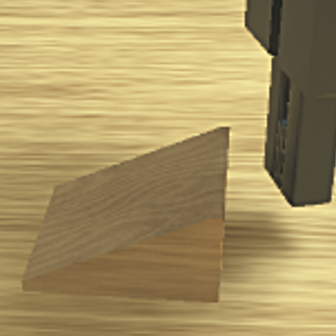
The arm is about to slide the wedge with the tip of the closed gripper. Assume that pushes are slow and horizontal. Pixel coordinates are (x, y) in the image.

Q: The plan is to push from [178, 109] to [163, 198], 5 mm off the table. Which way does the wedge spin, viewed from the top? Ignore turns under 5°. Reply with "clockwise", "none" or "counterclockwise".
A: none
